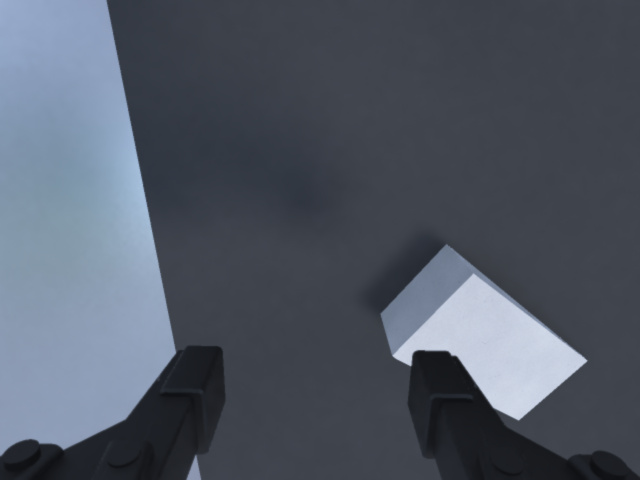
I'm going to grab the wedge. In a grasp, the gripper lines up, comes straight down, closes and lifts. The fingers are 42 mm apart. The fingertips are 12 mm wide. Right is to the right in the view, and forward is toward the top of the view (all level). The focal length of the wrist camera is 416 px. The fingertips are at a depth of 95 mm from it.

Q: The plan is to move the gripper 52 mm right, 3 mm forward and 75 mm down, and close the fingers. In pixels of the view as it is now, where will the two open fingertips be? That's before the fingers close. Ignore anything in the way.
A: (397, 253) and (503, 255)

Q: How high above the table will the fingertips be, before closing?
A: 9 mm

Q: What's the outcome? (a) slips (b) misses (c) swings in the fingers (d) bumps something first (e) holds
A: a
